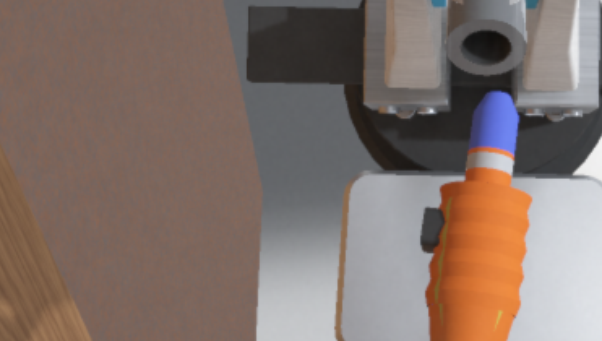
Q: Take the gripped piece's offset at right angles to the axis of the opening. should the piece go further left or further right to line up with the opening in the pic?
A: further left
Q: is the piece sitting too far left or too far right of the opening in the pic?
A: too far right
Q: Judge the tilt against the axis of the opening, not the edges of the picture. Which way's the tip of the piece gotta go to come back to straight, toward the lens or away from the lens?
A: Away
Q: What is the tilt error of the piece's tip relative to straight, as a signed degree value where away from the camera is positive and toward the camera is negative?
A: -18.9°
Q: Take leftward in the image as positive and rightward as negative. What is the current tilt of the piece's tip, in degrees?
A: -6.7°
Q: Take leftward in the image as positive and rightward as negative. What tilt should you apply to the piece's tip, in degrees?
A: 6.7°
